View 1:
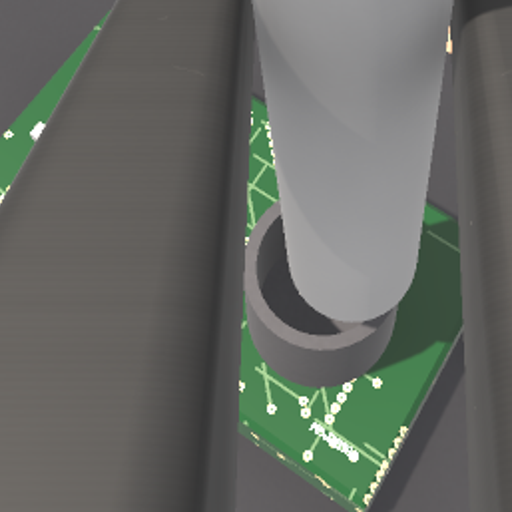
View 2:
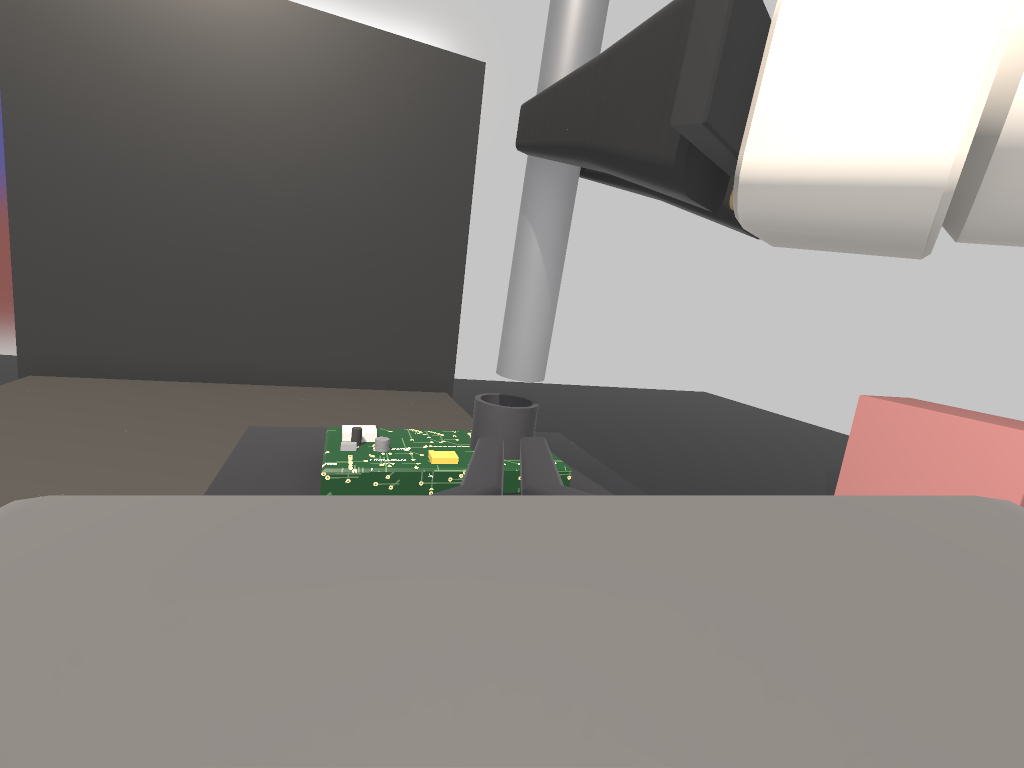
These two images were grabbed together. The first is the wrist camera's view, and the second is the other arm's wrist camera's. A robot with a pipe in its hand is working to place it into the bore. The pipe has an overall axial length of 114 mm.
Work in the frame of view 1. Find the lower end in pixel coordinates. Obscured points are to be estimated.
(352, 253)

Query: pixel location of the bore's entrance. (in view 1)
(323, 264)

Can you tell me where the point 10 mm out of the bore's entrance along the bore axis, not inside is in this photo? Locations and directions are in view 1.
(324, 236)

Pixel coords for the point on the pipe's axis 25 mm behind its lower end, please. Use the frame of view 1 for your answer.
(352, 186)

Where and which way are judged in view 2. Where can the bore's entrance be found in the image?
(506, 400)

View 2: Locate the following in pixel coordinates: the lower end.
(520, 375)

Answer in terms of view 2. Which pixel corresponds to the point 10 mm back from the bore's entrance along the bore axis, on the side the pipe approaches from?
(510, 371)

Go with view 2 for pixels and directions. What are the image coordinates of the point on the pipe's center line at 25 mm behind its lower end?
(532, 300)

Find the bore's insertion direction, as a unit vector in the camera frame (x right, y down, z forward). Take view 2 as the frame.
[-0.12, 0.98, 0.17]

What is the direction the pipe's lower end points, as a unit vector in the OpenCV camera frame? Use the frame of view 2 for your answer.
[-0.15, 0.96, 0.24]

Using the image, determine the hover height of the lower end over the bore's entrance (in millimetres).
9

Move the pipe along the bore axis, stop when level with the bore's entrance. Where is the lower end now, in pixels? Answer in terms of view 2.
(517, 400)

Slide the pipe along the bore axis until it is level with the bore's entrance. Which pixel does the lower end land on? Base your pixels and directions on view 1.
(350, 277)

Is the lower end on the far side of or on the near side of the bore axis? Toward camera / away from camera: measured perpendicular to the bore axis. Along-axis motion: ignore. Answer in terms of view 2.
Far side

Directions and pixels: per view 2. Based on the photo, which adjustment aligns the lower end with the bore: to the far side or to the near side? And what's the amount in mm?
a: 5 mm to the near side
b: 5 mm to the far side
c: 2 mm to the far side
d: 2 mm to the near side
d

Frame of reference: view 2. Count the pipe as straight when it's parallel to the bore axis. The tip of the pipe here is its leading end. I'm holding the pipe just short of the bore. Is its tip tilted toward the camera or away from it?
Away from the camera.

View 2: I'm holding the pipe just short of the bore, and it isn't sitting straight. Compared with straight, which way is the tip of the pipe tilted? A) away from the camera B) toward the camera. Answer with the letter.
A

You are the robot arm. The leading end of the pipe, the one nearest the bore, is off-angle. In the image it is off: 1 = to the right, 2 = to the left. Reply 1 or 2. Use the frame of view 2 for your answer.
2

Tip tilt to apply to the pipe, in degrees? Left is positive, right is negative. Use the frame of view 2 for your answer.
-2°

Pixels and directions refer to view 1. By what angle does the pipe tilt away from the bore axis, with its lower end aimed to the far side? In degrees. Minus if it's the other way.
4

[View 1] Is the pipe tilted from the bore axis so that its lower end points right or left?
Right

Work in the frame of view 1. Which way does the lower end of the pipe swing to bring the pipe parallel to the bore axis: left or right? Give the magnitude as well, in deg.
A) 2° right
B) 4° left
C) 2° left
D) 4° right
C
